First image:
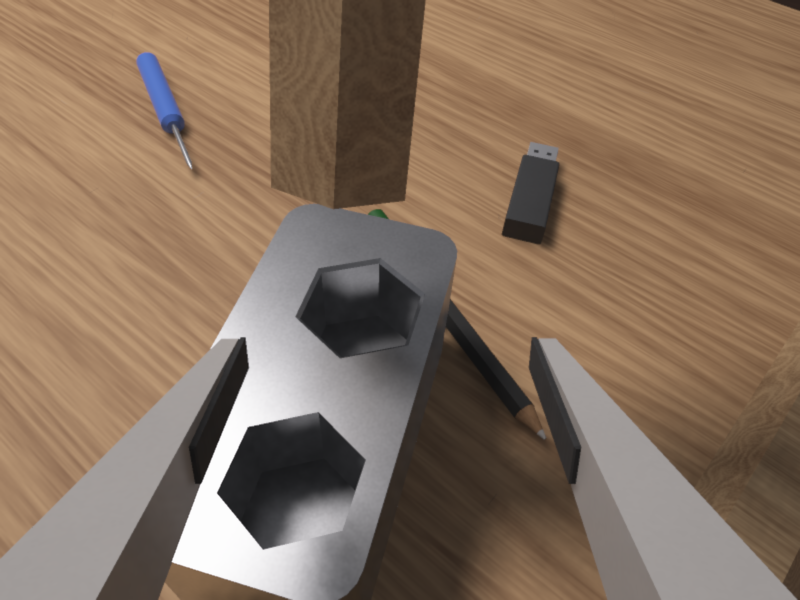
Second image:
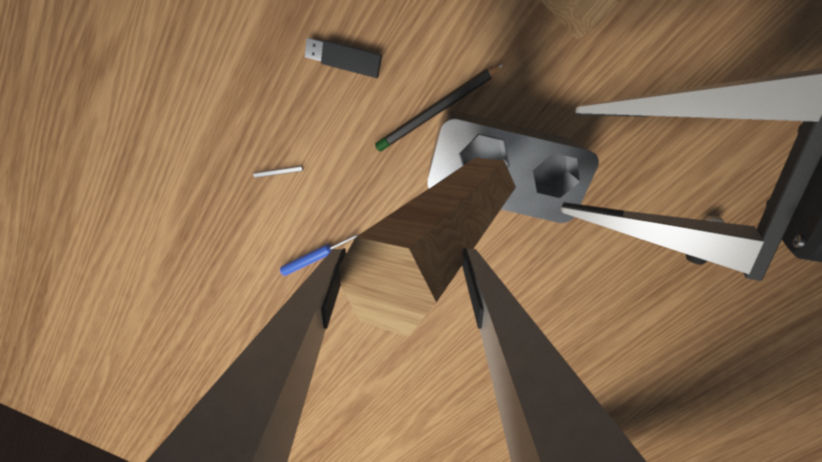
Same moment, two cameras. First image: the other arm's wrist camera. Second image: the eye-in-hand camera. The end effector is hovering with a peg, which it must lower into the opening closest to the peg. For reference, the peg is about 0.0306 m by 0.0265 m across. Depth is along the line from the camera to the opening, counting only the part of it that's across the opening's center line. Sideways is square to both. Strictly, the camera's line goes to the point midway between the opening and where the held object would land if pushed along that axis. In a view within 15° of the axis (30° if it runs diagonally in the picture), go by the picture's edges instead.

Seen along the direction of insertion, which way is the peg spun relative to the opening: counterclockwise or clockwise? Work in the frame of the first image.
It's spun counterclockwise.
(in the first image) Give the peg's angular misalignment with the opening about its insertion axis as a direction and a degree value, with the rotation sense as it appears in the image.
anticlockwise 12 deg
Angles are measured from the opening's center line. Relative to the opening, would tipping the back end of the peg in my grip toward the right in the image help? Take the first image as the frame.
No
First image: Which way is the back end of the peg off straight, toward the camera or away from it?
Away from the camera, by 20°.
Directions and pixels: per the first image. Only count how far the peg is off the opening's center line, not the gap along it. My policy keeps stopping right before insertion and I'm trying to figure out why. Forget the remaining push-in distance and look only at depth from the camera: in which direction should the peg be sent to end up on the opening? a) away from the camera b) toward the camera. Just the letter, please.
b
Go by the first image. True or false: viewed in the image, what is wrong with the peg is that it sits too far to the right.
False
